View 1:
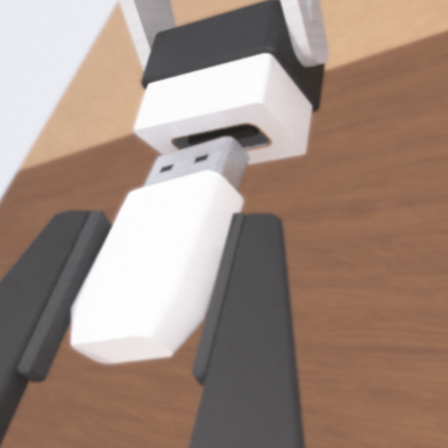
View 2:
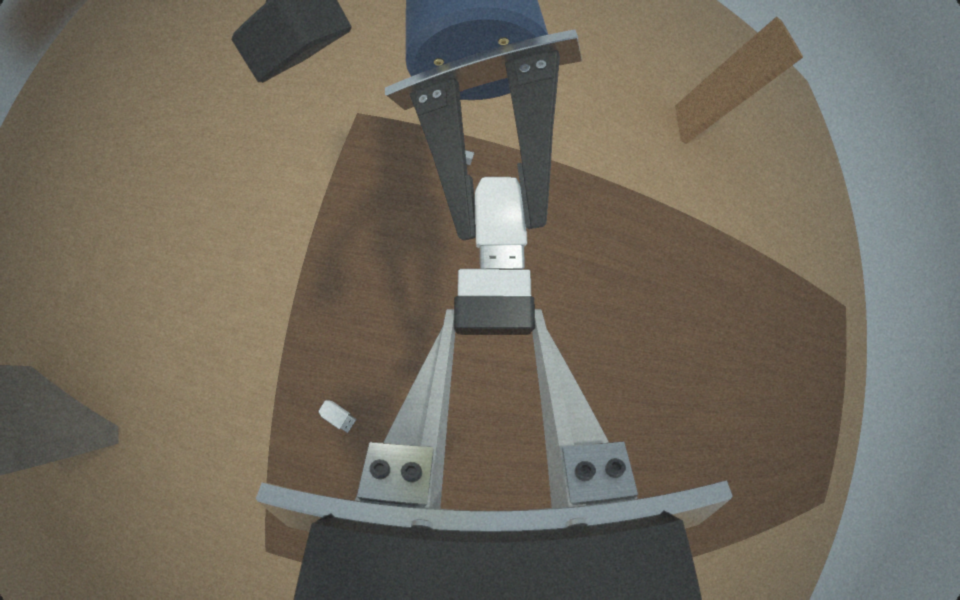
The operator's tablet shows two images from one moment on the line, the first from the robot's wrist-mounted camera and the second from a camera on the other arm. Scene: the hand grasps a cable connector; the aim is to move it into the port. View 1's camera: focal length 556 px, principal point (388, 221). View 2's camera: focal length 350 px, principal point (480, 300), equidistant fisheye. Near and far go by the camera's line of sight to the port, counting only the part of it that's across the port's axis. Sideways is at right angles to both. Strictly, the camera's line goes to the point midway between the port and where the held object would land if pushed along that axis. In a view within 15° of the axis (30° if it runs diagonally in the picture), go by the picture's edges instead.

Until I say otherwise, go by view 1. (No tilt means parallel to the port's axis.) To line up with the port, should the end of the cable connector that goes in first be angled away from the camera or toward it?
toward

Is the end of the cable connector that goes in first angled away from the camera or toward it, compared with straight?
away

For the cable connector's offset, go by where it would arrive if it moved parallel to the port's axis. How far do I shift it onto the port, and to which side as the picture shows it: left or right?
3 mm to the right

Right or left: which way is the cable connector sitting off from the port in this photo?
left

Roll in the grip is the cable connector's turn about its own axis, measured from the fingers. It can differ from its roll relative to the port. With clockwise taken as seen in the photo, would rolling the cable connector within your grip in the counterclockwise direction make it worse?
Yes

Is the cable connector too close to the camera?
No.

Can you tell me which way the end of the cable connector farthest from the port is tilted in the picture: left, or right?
Left

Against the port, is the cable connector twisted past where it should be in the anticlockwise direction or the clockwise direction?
anticlockwise

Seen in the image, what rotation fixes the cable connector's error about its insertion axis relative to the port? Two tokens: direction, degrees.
clockwise 4

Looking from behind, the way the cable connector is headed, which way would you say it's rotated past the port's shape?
Counterclockwise.
